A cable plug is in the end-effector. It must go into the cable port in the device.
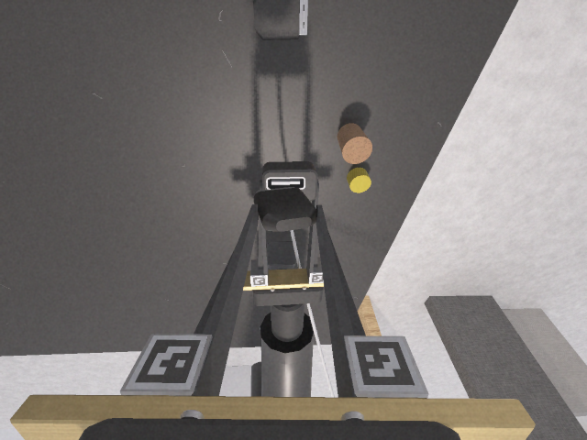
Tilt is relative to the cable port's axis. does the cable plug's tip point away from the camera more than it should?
no
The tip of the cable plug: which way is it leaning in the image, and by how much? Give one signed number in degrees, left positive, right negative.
12°
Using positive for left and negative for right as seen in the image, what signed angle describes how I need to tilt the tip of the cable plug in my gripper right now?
-12°
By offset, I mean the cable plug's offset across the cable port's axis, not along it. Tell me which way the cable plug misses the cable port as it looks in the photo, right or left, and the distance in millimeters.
Left, 8.0 millimeters
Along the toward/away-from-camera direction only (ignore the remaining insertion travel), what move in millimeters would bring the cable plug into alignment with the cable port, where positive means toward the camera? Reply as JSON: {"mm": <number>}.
{"mm": -1.8}
